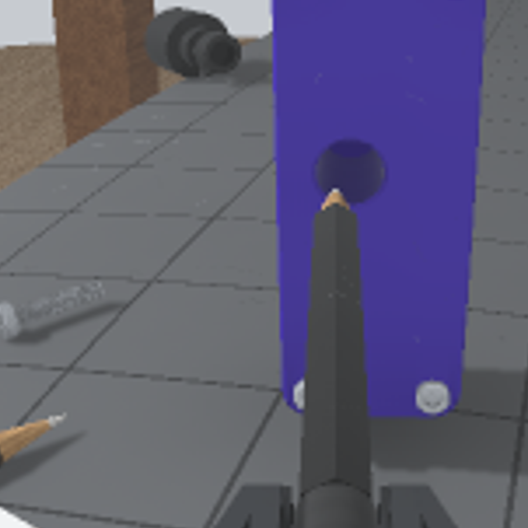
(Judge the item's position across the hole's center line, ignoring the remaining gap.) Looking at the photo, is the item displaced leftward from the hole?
Yes

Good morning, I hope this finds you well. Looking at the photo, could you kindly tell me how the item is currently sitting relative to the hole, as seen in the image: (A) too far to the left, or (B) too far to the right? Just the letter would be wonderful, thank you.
A

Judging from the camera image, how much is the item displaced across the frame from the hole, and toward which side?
2.3 mm toward the left

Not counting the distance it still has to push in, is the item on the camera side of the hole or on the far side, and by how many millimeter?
On the far side, 2.4 mm.

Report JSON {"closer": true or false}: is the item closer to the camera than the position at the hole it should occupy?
{"closer": false}

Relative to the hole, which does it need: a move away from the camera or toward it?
toward
